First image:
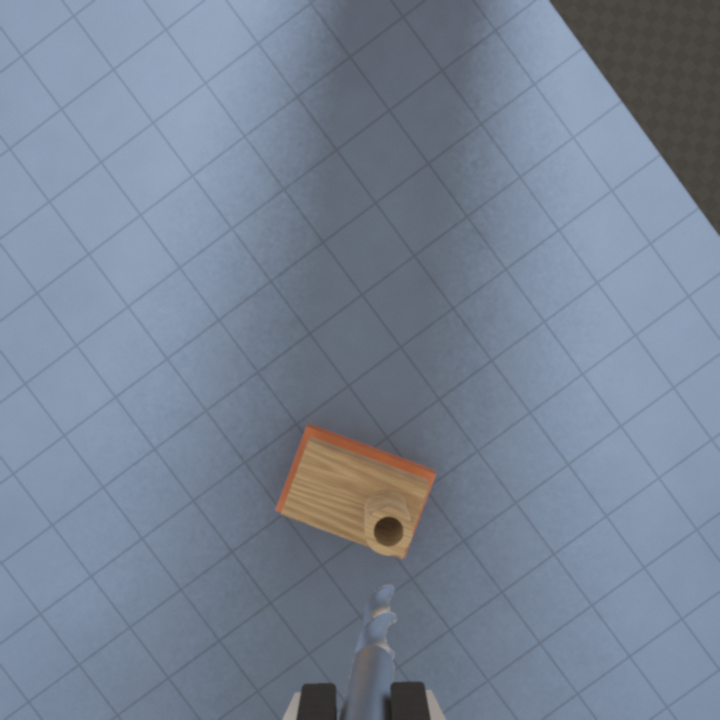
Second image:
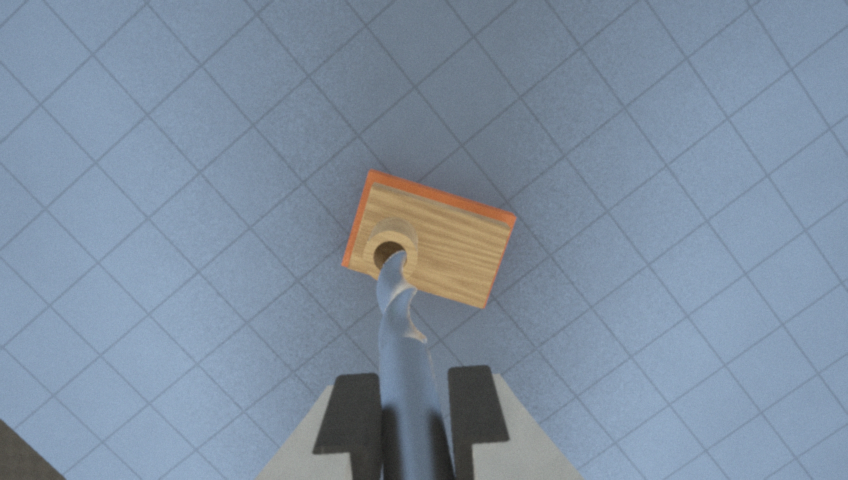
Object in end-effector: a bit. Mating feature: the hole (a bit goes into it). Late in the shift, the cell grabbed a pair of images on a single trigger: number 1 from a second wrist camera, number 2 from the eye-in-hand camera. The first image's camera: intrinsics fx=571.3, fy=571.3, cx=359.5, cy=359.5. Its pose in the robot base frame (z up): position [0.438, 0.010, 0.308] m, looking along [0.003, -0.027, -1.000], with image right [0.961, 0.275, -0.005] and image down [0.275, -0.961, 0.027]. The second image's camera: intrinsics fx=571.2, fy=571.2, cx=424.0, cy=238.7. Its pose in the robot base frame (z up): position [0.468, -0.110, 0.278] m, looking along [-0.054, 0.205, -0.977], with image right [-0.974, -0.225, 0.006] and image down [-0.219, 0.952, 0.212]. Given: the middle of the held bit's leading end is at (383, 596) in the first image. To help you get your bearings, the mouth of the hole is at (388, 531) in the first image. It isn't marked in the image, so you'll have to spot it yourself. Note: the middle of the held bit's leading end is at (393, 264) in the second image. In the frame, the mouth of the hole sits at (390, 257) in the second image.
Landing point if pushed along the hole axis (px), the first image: (379, 551)
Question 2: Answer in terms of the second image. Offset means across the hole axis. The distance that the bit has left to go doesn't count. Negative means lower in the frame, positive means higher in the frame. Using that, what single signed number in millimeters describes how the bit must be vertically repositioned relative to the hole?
-8 mm
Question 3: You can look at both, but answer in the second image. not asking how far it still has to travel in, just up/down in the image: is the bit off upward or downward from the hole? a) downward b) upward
b
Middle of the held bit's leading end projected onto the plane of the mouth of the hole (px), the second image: (399, 234)
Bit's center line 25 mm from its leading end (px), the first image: (379, 625)
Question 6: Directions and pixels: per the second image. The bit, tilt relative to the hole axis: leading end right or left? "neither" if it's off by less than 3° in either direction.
Left
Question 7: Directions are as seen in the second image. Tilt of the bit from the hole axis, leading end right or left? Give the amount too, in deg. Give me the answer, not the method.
5.0° left
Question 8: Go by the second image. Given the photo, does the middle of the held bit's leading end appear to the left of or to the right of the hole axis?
Right
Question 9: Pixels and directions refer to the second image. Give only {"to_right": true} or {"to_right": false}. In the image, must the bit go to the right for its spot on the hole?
{"to_right": false}
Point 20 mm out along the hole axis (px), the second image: (386, 272)
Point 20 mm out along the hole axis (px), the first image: (391, 549)
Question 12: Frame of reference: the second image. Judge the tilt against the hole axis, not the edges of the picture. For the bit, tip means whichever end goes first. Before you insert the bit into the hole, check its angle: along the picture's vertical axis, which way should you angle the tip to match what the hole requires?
Down
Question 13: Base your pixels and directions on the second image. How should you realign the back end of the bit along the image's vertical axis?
Tilt it up
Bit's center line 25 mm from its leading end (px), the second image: (398, 301)
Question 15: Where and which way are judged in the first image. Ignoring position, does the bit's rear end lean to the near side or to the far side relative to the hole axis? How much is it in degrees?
7.1° to the near side
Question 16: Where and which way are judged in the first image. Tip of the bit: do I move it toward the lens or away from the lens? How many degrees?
Toward the lens, 7.1°
